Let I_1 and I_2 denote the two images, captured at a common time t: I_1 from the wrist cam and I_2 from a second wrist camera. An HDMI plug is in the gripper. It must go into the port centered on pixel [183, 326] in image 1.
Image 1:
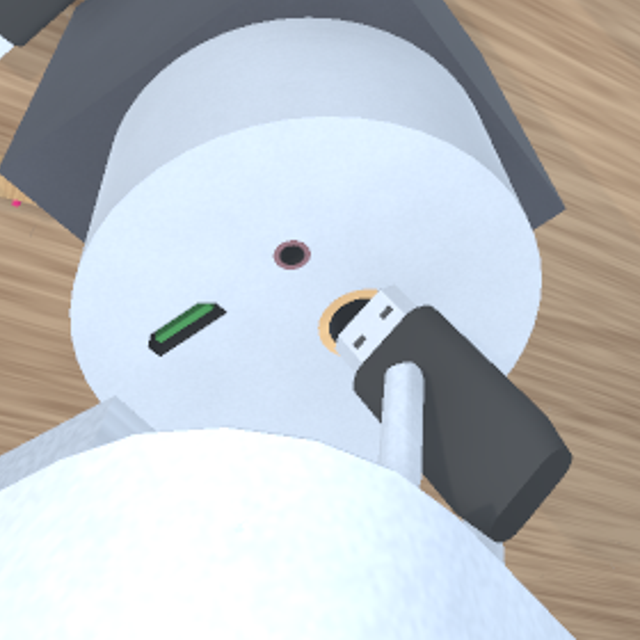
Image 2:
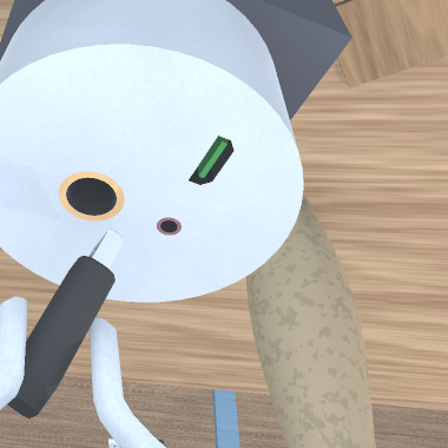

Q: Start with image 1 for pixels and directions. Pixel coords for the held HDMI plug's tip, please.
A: [365, 316]

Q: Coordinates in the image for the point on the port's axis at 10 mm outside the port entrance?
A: [179, 371]

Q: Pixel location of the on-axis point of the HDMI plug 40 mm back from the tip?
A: [529, 493]

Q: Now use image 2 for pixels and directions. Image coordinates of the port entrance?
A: [212, 162]

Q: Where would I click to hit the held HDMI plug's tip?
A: [110, 242]

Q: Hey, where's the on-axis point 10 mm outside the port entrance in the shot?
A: [215, 193]

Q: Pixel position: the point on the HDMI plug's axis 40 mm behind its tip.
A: [18, 402]

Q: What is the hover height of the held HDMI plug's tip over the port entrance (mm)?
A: 7.6 mm

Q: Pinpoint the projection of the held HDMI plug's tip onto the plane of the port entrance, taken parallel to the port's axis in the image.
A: [112, 219]

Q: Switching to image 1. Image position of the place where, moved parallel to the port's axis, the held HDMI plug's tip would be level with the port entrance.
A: [360, 286]

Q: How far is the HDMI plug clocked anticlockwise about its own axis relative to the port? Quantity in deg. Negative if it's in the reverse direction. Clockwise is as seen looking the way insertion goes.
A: 0

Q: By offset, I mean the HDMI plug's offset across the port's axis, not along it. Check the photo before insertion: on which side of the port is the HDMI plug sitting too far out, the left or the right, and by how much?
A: The right, 29.6 mm

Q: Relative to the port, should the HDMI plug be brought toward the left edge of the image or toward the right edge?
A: It should be brought toward the left edge.

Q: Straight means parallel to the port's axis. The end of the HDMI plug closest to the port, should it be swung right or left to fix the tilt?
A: It should be swung right.

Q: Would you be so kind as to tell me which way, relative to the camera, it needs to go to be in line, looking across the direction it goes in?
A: Away from the camera

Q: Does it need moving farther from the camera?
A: Yes.

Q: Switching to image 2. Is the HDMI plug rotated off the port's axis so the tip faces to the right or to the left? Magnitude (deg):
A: right, 23°

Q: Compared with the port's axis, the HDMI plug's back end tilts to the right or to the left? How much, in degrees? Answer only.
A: left, 23°
